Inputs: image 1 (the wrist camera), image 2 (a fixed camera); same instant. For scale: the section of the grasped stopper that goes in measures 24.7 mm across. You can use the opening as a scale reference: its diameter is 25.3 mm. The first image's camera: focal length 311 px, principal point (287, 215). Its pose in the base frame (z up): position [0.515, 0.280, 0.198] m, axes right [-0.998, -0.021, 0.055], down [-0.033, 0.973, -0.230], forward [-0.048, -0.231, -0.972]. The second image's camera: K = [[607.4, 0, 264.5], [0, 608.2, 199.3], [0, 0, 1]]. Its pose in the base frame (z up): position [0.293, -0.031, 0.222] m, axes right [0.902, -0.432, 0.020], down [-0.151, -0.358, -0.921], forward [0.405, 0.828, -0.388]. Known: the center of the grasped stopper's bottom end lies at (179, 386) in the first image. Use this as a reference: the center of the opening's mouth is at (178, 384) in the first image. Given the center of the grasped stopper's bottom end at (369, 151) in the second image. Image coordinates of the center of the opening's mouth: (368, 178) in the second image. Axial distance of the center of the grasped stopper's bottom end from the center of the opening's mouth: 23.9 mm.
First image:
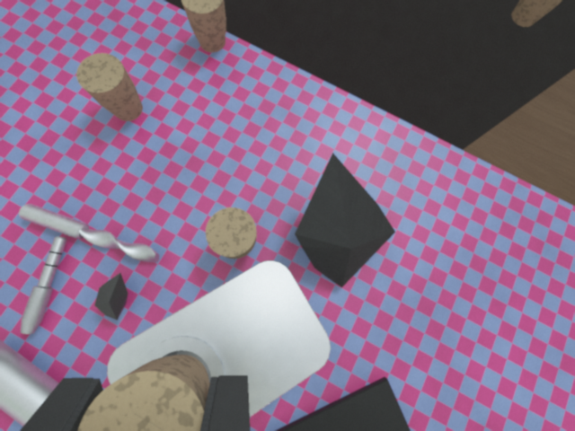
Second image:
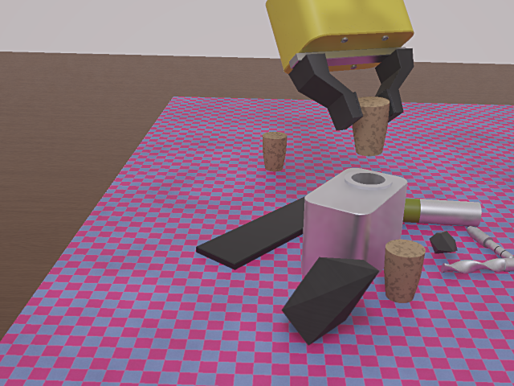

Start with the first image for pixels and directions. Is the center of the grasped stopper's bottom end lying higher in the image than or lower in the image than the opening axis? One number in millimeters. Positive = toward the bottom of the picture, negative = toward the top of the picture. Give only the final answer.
-6.1
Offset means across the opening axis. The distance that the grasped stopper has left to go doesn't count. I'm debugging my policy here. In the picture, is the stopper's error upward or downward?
Upward
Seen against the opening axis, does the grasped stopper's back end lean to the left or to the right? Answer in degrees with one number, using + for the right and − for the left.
4
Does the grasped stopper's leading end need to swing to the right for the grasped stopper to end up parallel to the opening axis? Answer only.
yes
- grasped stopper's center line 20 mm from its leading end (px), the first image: (163, 409)
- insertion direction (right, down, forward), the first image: [-0.05, 0.23, 0.97]
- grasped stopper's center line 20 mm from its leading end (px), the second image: (369, 124)
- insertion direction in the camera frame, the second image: [-0.02, 0.92, 0.39]
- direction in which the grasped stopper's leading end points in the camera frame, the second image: [0.05, 0.91, 0.42]
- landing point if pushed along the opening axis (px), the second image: (366, 182)
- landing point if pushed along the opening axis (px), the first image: (196, 367)
